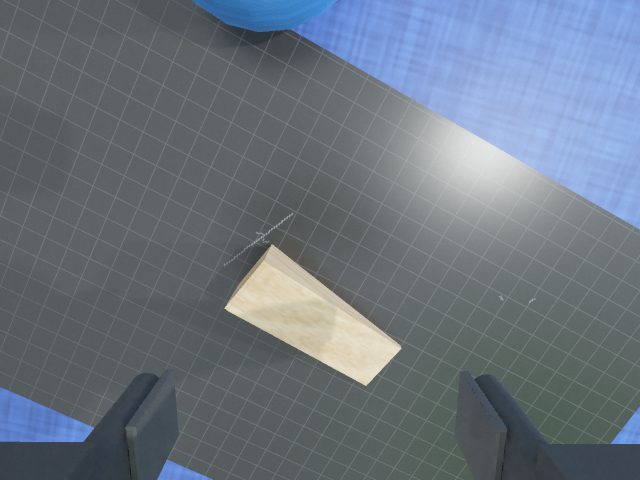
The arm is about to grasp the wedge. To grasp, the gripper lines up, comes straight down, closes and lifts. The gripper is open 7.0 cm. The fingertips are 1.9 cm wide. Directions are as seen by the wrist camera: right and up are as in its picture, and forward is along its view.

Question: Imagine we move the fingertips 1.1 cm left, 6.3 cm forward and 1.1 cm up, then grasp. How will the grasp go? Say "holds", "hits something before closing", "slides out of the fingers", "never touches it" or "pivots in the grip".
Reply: slides out of the fingers

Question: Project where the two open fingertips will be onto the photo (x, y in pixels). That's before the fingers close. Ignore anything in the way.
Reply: (204, 312) and (377, 313)

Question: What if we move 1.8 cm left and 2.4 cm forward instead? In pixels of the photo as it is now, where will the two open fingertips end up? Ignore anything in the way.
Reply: (145, 371) and (371, 372)

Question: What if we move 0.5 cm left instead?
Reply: (157, 402) and (437, 403)

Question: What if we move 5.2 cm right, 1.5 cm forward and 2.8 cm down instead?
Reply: (375, 478) and (617, 479)

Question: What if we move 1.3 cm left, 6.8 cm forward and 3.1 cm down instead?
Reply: (203, 411) and (371, 411)

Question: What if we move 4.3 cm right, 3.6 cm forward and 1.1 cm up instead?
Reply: (340, 327) and (546, 328)

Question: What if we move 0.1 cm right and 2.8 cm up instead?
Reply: (180, 288) and (460, 290)
